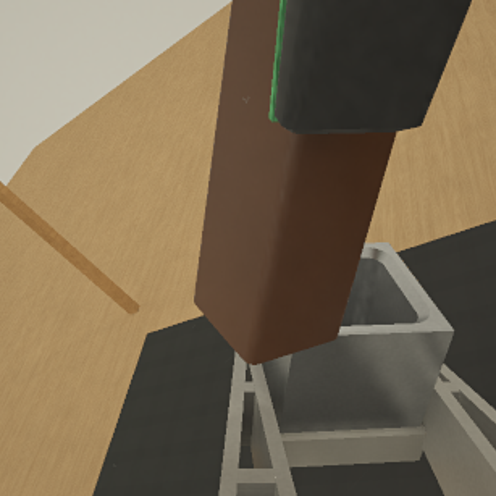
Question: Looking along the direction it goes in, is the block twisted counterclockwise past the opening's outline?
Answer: Yes.
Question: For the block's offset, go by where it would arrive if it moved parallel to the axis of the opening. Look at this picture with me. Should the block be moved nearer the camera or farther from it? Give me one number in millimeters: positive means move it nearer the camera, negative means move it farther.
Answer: -22 mm
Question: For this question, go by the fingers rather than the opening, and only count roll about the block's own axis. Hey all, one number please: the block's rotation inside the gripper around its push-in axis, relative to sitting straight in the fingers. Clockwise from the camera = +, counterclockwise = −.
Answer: -23°
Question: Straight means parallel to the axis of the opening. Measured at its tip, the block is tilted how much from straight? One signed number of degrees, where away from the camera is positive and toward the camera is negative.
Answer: -4°
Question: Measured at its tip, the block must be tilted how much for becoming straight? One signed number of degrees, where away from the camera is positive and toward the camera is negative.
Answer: +4°
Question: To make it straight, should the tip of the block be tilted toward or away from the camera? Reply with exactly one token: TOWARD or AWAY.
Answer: AWAY
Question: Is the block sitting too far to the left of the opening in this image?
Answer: Yes
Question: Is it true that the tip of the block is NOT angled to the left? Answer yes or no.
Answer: no
